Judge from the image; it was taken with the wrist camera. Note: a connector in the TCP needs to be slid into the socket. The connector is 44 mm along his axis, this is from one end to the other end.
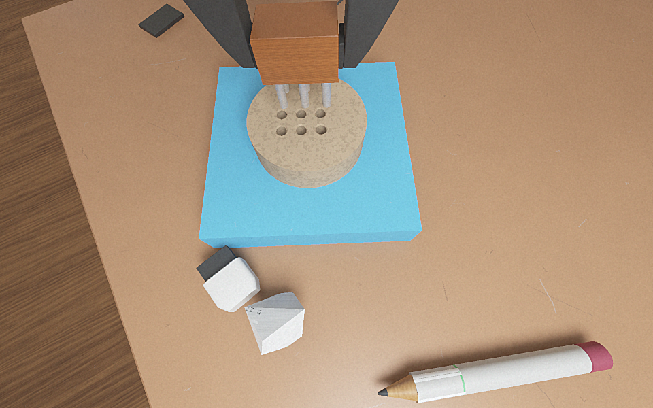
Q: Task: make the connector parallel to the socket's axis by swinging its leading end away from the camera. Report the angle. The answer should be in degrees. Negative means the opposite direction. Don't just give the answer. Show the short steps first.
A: If it were straight, the connector would be seen about 41° from end-on
It's seen about 47° from end-on
Its top leans 47 - 41 = 6° away from the camera, so its leading end points toward the camera
Answer: 6
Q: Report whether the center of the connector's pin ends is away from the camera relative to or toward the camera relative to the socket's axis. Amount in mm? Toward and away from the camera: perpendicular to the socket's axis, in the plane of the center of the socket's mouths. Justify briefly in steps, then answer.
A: Leading end at [305, 97], socket at [301, 121]
Gap along the axis ≈ 15.2 mm
Pushed straight in, it lands at [307, 114]
Its miss has a component of 6.1 px away from the camera
Scale that way ≈ 1.35 px/mm
Offset = 6.1 / 1.35 = 4.5 mm
Answer: away, 4.5 mm
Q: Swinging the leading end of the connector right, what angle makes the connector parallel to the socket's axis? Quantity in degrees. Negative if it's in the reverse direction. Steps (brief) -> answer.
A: Leading end at [305, 97]
30 mm back along its center line: [299, 48]
If it were straight, that would be at [301, 52]
The difference has a component of 1.9 px left
At about 2.11 px/mm, that's 1.9 / 2.11 = 0.9 mm
Its top leans asin(0.9 / 30) = 2° that way, so its leading end points right
Answer: -2
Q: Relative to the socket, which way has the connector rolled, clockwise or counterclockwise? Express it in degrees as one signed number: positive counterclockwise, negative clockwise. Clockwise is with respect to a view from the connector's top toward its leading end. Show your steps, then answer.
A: Across its leading end, its midline runs from [282, 98] to [329, 96]
Matched to the socket, that would run from [281, 98] to [329, 95]
So it's rolled about 2° clockwise
Answer: -2
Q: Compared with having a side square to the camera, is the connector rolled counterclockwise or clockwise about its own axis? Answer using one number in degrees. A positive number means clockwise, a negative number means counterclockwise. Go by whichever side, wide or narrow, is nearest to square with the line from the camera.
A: 8
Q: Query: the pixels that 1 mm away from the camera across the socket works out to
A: 1.4
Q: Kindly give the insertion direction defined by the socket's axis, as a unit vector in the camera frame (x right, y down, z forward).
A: [0.00, 0.36, 0.93]
